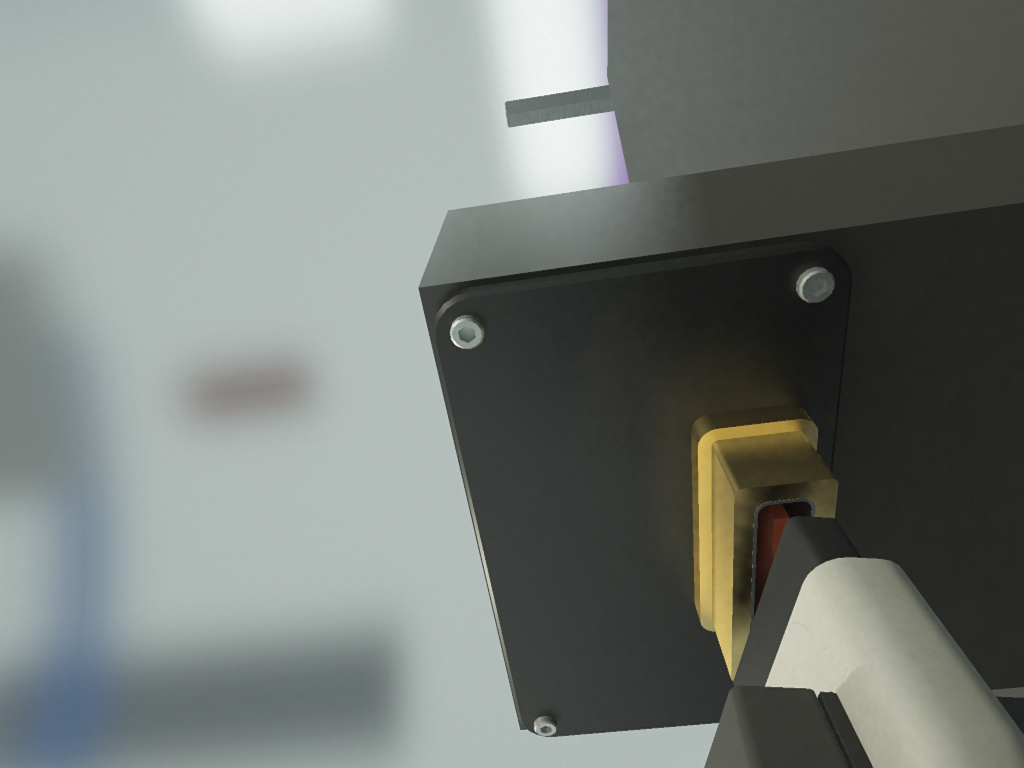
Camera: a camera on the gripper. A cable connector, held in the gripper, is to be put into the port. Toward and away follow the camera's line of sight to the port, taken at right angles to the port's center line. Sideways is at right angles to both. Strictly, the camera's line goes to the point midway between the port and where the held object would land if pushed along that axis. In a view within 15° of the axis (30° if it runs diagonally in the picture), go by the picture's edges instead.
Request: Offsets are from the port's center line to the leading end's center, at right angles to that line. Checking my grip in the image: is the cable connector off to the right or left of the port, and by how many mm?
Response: Left, 1 mm
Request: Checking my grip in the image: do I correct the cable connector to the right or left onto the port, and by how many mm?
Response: Right, 1 mm
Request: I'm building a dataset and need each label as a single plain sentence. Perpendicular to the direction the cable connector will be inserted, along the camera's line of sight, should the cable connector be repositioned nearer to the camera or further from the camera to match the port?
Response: It should be repositioned further from the camera.
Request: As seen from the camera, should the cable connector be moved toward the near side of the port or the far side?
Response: far
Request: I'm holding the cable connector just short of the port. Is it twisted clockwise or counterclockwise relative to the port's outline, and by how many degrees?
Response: Clockwise, 12 degrees.
